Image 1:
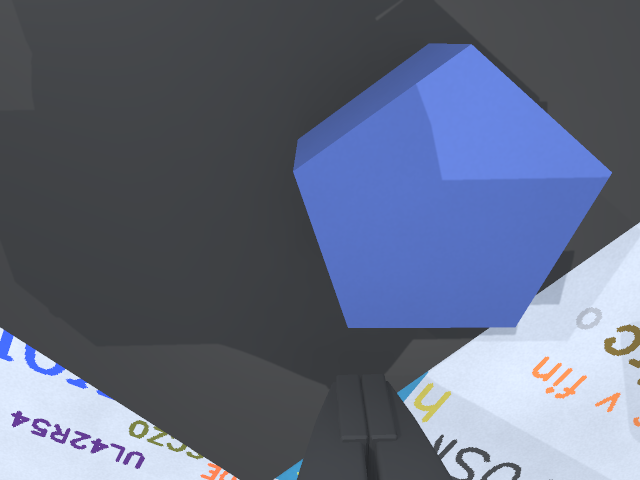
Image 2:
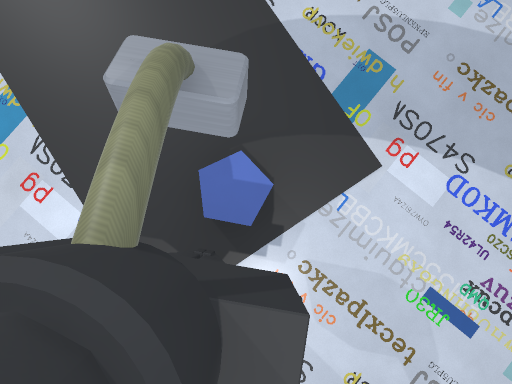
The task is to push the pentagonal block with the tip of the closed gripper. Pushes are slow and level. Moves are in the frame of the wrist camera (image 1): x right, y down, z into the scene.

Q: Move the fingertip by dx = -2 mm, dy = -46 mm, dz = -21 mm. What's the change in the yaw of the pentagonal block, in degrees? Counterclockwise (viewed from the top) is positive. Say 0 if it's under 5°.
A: -23

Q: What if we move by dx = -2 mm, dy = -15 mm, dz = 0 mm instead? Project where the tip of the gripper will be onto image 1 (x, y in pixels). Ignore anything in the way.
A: (350, 345)
